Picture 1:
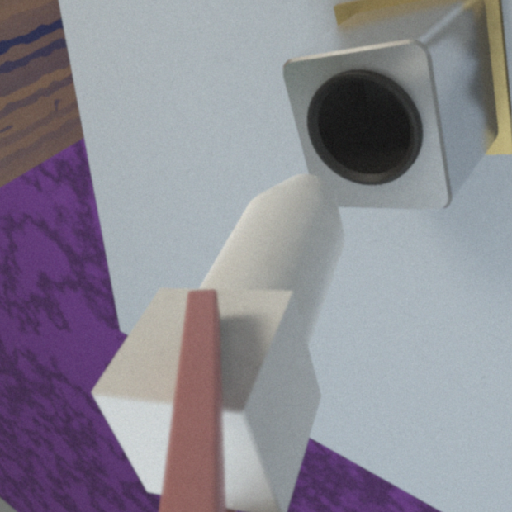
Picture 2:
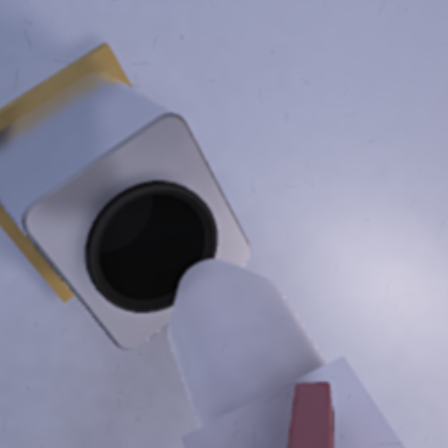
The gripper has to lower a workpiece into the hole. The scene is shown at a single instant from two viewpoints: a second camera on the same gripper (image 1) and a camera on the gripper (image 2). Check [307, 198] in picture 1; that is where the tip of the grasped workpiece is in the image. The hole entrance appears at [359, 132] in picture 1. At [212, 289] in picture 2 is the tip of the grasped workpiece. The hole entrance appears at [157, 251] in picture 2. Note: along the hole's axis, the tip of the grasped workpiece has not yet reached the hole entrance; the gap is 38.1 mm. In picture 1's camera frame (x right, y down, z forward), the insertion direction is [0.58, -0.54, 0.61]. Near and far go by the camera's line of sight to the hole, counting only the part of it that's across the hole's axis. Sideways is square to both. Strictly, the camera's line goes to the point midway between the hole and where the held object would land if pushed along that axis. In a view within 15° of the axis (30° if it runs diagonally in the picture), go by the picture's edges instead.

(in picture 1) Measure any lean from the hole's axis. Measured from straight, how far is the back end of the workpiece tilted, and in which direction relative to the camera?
9°, toward the camera

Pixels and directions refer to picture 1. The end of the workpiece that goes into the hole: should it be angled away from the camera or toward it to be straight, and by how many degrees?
Toward the camera, 9°

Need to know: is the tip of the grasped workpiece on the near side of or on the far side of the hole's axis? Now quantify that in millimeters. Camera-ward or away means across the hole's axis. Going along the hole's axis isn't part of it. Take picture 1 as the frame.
4.1 mm to the far side

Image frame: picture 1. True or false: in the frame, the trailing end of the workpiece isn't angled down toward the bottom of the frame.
False

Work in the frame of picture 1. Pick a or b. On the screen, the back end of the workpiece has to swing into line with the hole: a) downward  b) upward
b
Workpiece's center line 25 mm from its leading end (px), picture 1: [286, 245]
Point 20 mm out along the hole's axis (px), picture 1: [333, 157]
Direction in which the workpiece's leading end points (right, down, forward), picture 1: [0.36, -0.60, 0.72]
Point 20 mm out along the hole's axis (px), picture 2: [186, 278]
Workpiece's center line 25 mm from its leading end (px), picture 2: [237, 341]
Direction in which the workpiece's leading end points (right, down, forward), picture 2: [-0.36, -0.55, 0.76]
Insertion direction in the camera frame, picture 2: [-0.58, -0.46, 0.67]
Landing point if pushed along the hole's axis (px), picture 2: [151, 235]
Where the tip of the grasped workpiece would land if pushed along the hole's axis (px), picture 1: [360, 146]

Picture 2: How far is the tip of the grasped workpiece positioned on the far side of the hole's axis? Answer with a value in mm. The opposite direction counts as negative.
-5.1

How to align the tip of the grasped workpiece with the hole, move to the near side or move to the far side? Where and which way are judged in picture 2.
Far side
